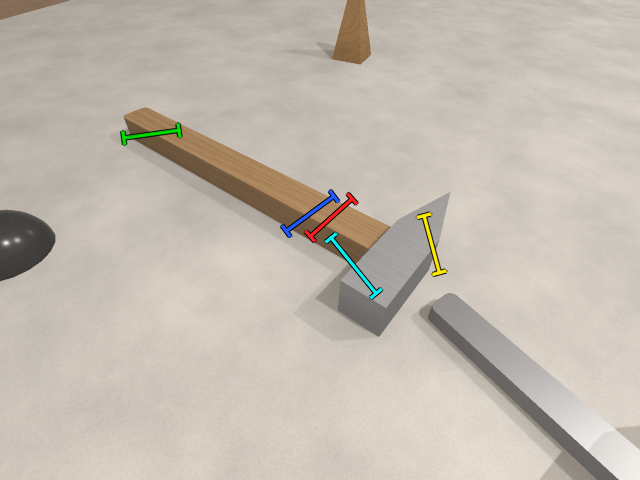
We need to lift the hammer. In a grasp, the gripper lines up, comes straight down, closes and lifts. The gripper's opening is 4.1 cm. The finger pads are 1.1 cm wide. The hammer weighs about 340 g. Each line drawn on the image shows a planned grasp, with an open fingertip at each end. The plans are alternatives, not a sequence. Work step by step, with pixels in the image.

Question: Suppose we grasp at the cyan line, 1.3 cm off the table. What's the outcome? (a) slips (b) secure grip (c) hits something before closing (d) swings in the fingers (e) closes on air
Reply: Open fingertips: (331, 237) and (376, 293)
Way in: a finger hits the hammer at (381, 303).
Answer: c

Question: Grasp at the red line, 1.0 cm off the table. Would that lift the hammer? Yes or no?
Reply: Open fingertips: (310, 236) and (352, 198)
Way in: clear.
The fingers overlap it by 0.8 cm from their tips.
Width at the pads: 2.1 cm
Once gripped, the pads press on it head-on.
Weight: about 340 g
Center of mass: (370, 246), 3.0 cm horizontally from the middle of where it's gripped
The pads can hold that.
Answer: Yes

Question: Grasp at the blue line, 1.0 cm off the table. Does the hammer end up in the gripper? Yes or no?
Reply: Open fingertips: (286, 231) and (333, 196)
Way in: clear.
The fingers overlap it by 0.7 cm from their tips.
Width at the pads: 2.1 cm
Once gripped, the pads press on it head-on.
Weight: about 340 g
Center of mass: (370, 246), 4.2 cm horizontally from the middle of where it's gripped
The pads can hold that.
Answer: Yes
